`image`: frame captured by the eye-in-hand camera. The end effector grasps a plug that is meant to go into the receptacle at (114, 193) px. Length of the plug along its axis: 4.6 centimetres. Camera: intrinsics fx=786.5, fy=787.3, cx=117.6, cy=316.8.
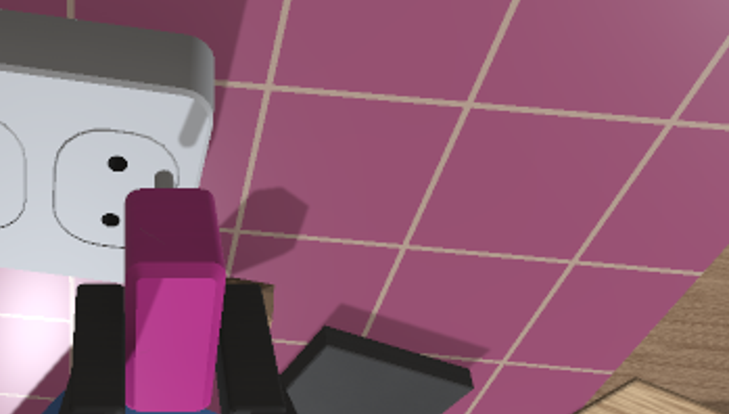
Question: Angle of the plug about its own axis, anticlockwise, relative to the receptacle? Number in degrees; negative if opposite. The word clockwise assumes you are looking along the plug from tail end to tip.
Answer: 6
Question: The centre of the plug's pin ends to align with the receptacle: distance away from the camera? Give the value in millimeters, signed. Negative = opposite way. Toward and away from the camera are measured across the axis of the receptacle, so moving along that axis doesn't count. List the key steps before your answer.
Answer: Tip at (162, 211), receptacle at (114, 193)
Gap along the axis ≈ 13.3 mm
Pushed straight in, it lands at (165, 174)
Its miss has a component of 23.8 px nearer to the camera
Scale that way ≈ 3.07 px/mm
Offset = 23.8 / 3.07 = 7.8 mm
=> 7.8
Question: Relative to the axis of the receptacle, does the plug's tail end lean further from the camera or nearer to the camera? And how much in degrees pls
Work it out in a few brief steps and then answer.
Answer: If it were straight, the plug would be seen about 42° from end-on
It's seen about 35° from end-on
Its tail end leans 42 - 35 = 7° nearer to the camera, so its tip points further from the camera
=> Nearer, 7 degrees
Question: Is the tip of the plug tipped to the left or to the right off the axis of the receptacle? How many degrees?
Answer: Left, 5 degrees
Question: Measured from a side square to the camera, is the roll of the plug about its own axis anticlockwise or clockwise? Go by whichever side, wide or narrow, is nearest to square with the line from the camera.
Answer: Clockwise
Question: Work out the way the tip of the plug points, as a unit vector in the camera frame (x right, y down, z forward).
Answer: [0.00, -0.68, 0.73]
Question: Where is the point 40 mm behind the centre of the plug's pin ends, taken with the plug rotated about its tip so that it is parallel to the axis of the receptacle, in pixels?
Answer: (151, 344)
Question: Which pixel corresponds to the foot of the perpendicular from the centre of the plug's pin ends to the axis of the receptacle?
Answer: (109, 229)
